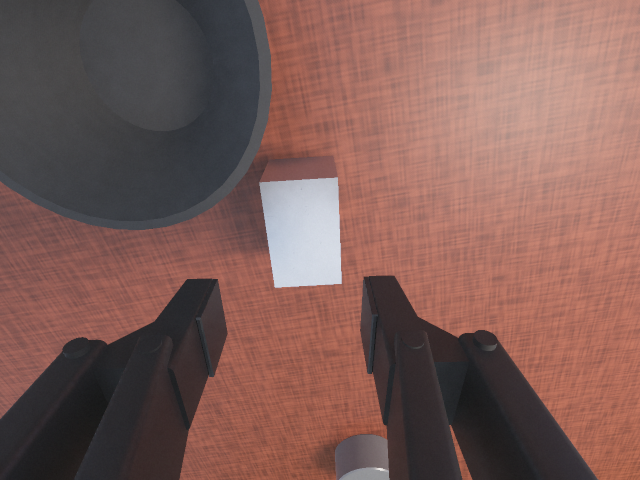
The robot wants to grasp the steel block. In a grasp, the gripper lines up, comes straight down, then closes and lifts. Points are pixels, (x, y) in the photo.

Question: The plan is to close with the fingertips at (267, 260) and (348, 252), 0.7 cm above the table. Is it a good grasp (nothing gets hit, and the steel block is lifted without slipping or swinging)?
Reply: Yes
